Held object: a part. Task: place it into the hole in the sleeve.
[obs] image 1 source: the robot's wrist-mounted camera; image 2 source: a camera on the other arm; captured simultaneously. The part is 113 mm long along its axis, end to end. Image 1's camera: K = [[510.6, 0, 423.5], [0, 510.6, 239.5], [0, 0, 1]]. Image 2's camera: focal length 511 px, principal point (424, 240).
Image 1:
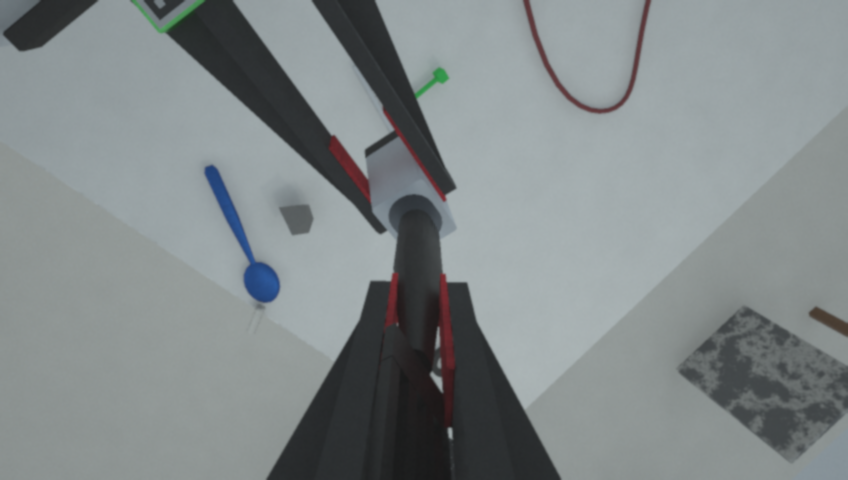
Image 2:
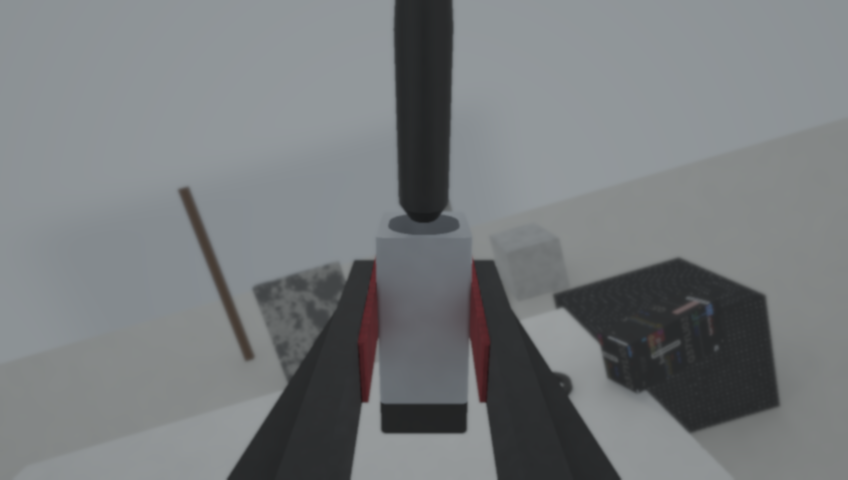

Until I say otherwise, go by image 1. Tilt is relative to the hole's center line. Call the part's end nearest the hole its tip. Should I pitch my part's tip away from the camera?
No.

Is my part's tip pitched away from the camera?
Yes.

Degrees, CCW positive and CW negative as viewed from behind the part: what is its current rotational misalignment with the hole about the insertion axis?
-3°

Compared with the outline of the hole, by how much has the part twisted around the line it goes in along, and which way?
Clockwise, 3°.

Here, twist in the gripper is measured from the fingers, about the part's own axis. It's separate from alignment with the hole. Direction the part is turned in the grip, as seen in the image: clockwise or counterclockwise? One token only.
counterclockwise

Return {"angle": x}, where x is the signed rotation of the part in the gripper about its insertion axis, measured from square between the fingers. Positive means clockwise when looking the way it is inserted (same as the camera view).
{"angle": -31}

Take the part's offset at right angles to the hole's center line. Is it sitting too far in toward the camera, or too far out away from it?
Too far out away from it

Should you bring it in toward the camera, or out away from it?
In toward the camera

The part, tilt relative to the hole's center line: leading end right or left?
Right

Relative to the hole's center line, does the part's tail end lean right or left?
Left
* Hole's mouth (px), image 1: (415, 219)
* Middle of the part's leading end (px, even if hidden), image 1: (419, 226)
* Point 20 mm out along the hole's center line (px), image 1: (425, 256)
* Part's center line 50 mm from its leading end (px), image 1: (418, 300)
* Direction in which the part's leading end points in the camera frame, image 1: [0.00, -0.35, 0.94]
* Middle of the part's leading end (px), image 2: (424, 212)
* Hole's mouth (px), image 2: (423, 223)
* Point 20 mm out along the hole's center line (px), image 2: (423, 126)
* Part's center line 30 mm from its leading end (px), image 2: (424, 69)
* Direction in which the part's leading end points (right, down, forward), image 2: [0.00, 0.85, 0.53]
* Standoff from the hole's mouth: 1.8 mm
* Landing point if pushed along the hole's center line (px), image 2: (424, 221)
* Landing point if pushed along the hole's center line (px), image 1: (418, 223)

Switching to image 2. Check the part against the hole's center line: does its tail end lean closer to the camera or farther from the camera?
Closer
